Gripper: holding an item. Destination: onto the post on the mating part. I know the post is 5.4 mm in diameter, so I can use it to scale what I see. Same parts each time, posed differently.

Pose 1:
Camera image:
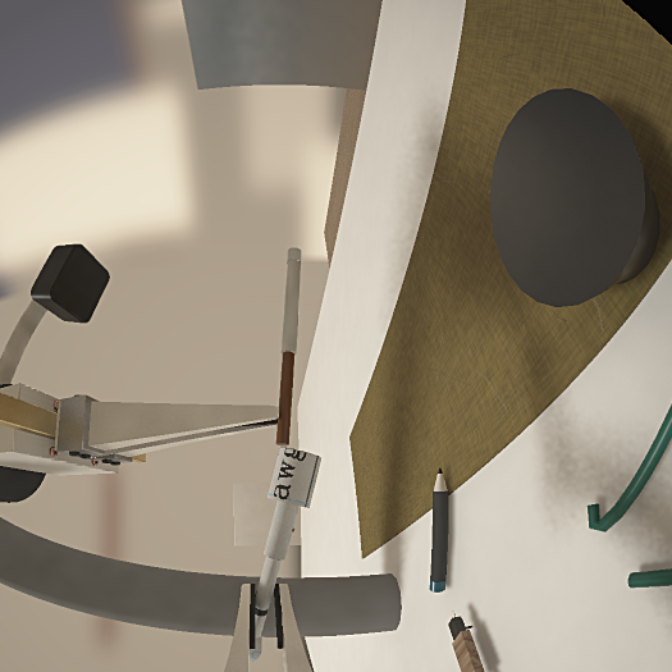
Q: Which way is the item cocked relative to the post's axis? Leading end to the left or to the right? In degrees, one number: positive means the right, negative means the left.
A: 10
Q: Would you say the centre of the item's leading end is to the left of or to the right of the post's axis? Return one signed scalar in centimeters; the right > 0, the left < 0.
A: 0.76
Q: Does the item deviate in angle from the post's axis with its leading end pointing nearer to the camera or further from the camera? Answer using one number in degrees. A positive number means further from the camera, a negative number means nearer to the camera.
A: -3
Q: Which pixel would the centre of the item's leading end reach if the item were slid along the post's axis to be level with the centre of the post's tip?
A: (301, 444)

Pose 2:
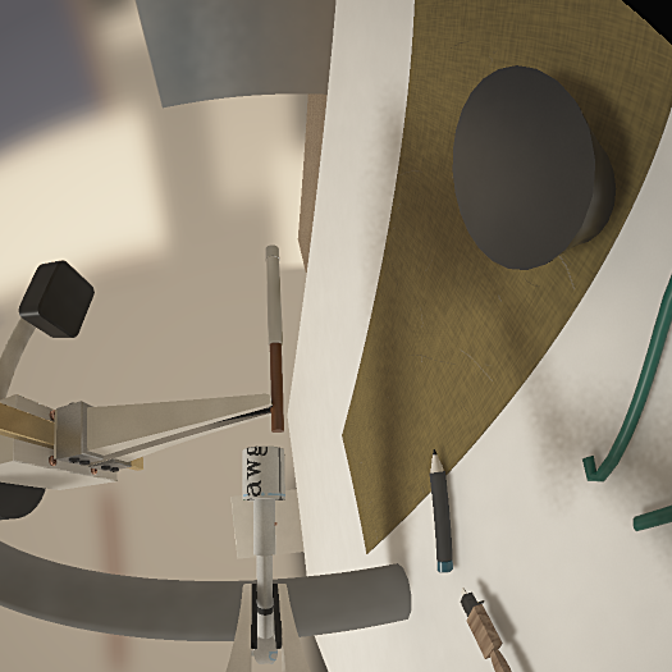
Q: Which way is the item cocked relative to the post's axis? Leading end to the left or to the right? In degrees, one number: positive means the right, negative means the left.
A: 0
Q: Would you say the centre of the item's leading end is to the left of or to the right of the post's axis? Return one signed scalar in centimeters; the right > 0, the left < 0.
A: -0.61
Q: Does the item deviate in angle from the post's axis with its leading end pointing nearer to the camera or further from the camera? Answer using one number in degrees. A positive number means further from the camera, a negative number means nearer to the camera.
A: 0
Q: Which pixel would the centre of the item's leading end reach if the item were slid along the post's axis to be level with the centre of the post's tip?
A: (263, 431)

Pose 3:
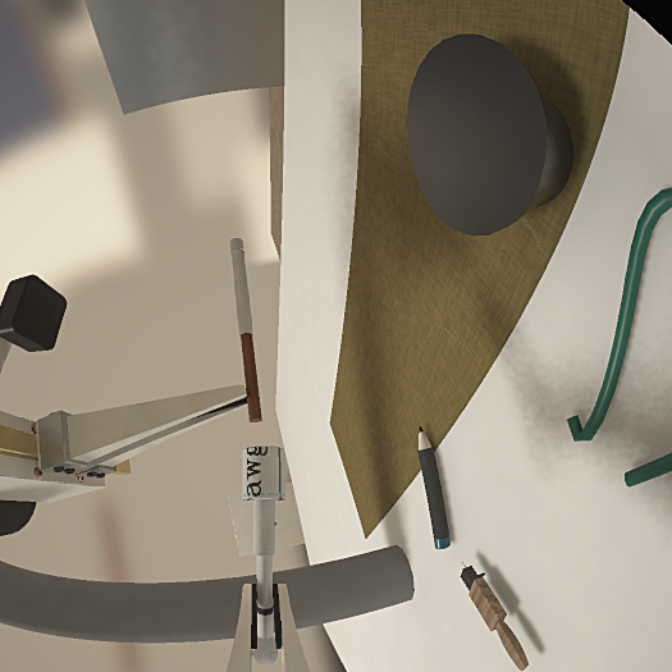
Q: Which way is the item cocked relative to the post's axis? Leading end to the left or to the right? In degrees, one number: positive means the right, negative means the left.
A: 6
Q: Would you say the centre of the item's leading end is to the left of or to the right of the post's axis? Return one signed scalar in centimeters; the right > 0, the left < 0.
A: 0.19
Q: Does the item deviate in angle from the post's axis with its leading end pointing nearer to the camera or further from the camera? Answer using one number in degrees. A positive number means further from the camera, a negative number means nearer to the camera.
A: 1
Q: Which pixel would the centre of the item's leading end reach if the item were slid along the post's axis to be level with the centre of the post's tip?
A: (260, 420)

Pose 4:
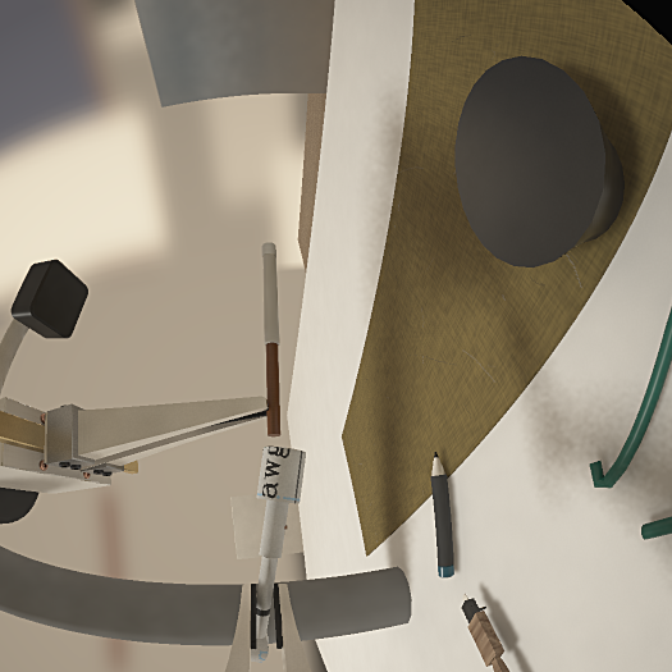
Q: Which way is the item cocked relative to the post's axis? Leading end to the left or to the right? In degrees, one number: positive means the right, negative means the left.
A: 9
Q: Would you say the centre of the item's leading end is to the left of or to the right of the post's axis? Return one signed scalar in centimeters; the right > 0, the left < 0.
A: 0.42
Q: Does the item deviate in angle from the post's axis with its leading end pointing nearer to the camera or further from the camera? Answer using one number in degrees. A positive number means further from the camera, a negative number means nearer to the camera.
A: -4
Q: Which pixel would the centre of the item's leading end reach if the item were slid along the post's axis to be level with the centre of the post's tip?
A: (284, 435)

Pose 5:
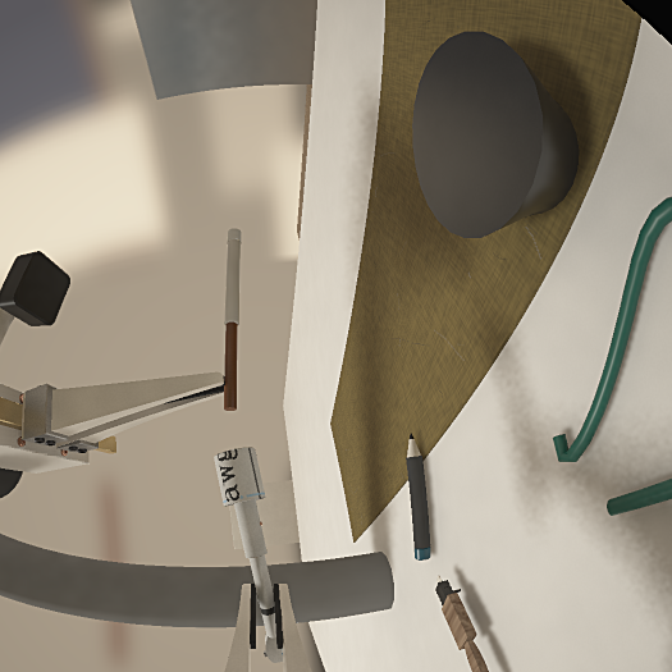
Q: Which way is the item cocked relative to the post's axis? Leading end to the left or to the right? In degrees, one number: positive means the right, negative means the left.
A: -12
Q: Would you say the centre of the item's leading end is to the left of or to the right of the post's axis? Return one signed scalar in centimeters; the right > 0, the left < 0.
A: 0.18
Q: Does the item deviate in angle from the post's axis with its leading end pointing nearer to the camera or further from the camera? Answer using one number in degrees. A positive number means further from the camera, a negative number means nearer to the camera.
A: 1
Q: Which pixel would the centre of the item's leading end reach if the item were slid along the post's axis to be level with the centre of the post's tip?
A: (234, 409)

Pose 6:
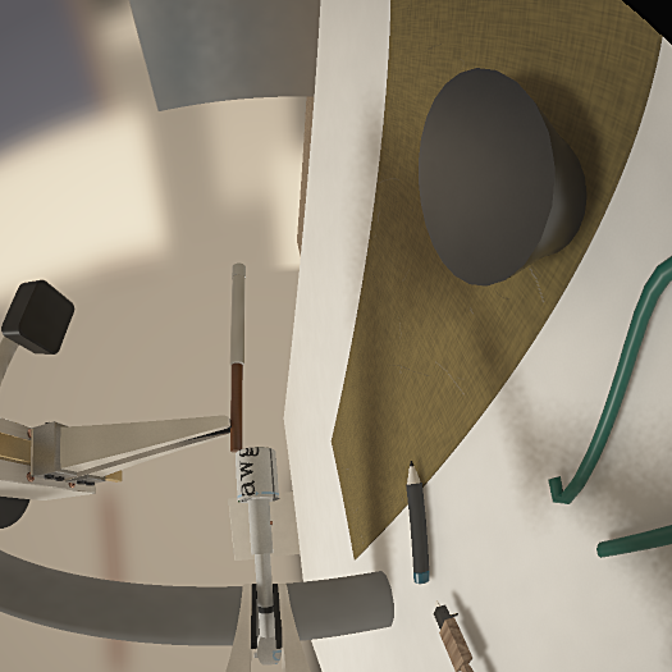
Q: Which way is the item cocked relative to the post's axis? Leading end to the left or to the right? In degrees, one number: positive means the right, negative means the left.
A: -3
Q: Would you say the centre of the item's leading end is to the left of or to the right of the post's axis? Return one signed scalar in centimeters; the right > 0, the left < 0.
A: 0.81
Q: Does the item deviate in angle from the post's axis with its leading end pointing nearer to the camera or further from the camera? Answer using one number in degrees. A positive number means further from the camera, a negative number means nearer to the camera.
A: 5
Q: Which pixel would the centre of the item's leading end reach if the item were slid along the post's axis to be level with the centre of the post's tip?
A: (255, 450)
